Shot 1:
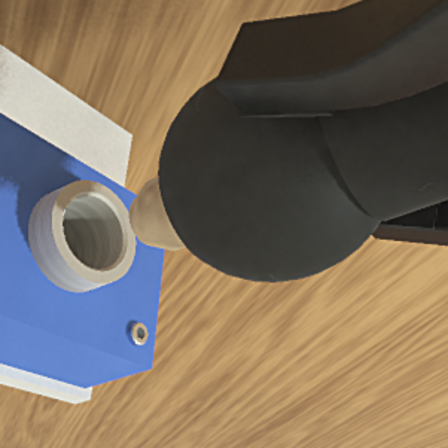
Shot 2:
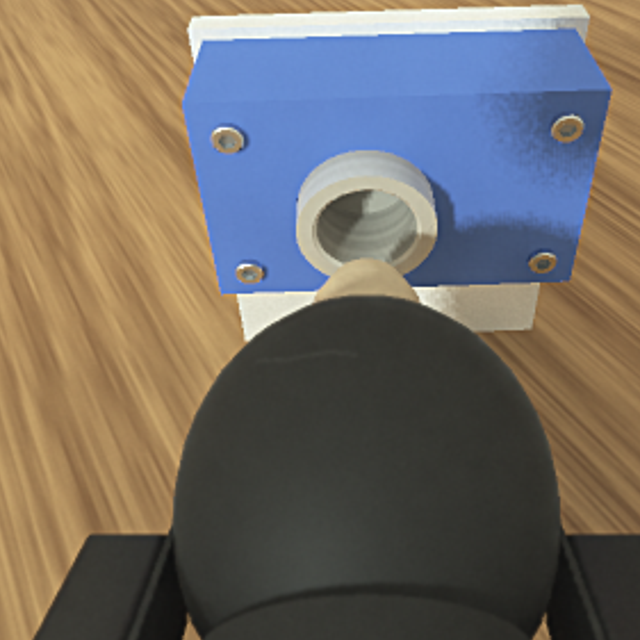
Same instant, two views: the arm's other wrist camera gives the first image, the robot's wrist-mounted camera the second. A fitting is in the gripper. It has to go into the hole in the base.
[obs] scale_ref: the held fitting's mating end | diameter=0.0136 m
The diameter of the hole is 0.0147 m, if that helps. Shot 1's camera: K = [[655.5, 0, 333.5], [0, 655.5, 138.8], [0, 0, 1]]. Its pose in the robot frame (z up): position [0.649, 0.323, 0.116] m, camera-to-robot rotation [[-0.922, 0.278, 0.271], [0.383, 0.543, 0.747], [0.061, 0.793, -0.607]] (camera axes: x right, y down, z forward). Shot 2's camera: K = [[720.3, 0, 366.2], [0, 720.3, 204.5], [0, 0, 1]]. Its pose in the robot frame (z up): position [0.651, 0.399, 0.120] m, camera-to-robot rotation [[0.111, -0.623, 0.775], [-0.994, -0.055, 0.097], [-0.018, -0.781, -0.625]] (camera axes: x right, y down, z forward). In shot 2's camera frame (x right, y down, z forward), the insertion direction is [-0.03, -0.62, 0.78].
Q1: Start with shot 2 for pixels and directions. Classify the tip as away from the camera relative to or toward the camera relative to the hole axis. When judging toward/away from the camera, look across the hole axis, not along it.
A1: toward

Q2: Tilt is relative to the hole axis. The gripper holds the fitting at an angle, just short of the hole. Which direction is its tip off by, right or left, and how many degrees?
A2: Right, 2 degrees

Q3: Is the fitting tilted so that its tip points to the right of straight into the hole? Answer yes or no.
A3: yes
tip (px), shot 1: [146, 221]
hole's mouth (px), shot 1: [96, 230]
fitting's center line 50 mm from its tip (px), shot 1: [394, 123]
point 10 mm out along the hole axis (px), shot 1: [135, 214]
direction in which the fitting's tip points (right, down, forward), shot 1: [-0.87, 0.35, 0.34]
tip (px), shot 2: [366, 284]
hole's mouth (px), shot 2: [367, 233]
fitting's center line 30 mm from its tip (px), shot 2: [366, 508]
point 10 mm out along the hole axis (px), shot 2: [369, 281]
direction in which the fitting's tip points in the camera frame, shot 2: [0.00, -0.64, 0.77]
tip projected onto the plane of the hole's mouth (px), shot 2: [363, 221]
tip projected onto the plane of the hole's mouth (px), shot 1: [96, 242]

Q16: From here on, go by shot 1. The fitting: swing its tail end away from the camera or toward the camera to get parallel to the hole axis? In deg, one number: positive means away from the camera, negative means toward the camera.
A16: -2

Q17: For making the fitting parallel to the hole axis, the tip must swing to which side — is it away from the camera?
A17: yes
